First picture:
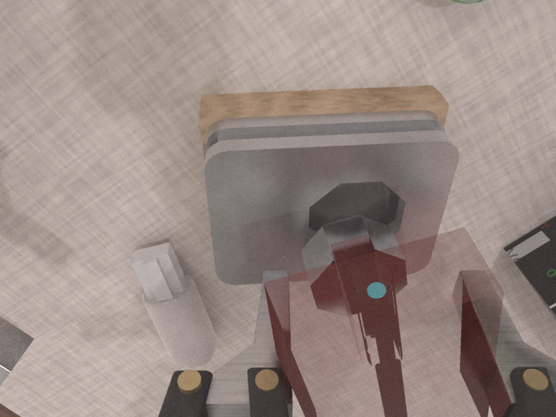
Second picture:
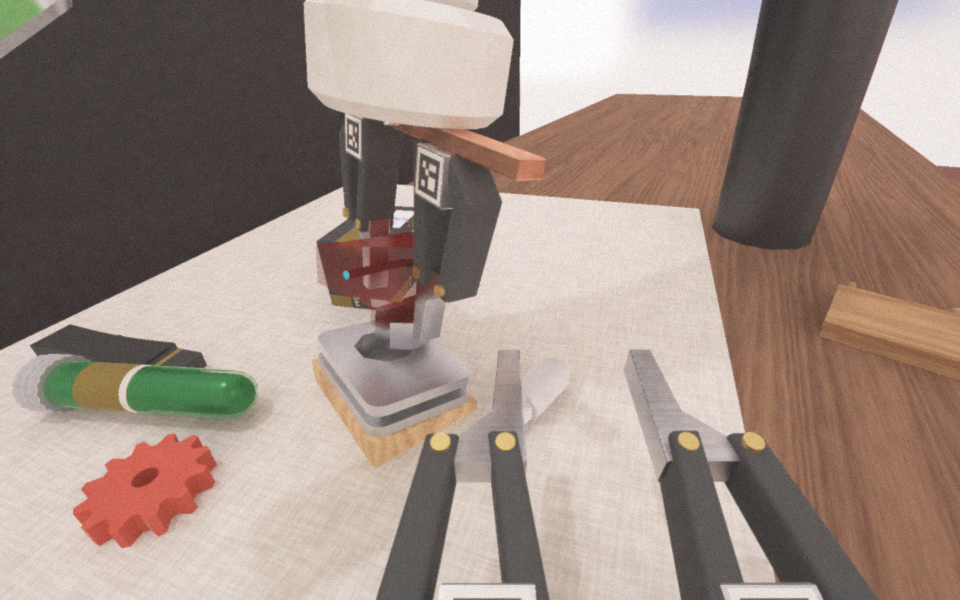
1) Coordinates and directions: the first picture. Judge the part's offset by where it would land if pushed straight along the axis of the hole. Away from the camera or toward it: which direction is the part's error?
Away from the camera.
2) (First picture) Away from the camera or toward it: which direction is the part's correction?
Toward the camera.
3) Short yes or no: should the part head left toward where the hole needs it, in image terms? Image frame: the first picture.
No
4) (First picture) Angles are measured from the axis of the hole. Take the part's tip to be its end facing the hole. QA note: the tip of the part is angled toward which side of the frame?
Left
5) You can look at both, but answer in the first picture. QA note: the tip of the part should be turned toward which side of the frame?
Right
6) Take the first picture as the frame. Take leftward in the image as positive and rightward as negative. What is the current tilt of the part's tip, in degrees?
3.9°
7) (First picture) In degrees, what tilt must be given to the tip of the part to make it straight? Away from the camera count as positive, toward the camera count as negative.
+2.4°
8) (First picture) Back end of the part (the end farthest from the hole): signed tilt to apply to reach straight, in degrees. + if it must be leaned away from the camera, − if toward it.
-2.4°
